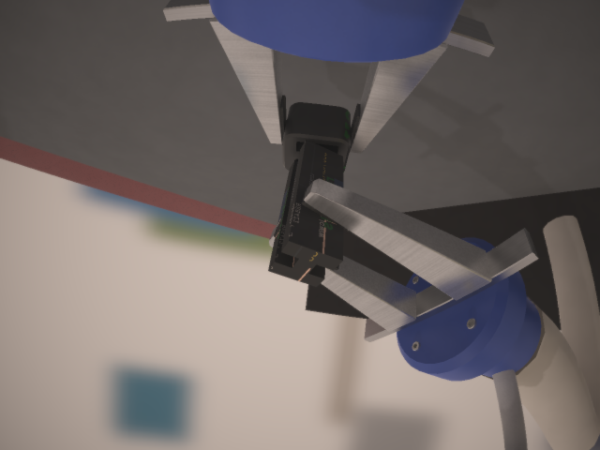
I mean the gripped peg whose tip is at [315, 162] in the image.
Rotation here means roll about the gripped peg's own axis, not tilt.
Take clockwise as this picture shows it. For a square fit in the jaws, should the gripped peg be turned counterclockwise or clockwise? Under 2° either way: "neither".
clockwise
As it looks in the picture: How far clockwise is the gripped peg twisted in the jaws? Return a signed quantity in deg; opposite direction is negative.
-5
